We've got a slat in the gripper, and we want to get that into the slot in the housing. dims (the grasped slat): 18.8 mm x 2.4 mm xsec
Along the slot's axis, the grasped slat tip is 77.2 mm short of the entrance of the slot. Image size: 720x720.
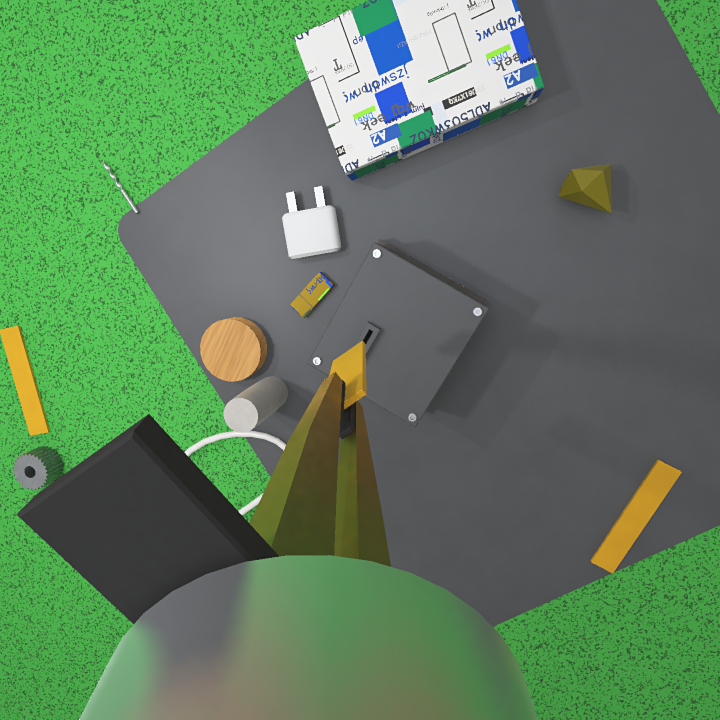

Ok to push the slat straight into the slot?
Not yet. Tilt the slat's tail end 8° left and 2° up in the image, pivoting on its tip. Turn it 26° counterclockwise, as seen from its tail end. Shift the slat 3.0 mm left and 5.6 mm down in the image. Then push it straight in.
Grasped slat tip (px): (349, 352)
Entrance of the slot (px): (364, 343)
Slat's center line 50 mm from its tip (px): (346, 375)
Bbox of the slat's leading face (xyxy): [333, 340, 365, 364]
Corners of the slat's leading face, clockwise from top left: (333, 360), (362, 340), (365, 344), (335, 364)
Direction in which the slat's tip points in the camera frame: [0.00, -0.20, 0.98]
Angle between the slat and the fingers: 7°
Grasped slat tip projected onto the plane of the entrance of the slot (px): (368, 334)
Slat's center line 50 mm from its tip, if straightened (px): (329, 370)
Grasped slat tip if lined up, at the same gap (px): (343, 363)
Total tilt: 8°
